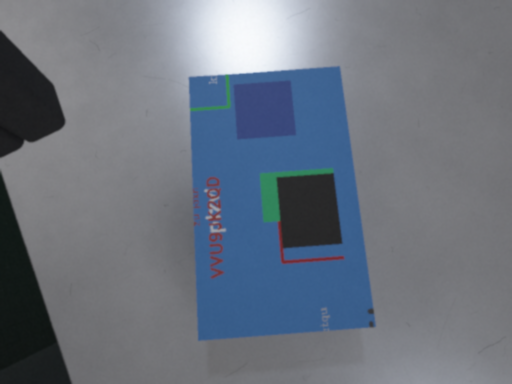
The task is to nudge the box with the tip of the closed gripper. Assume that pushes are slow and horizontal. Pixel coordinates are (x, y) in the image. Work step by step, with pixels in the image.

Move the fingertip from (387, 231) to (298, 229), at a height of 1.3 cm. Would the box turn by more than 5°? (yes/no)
Center of mass: (273, 196)
Looking along the push, its line passes 2.0 cm left of the center of mass.
Pushing on the left turns it clockwise.
Answer: yes
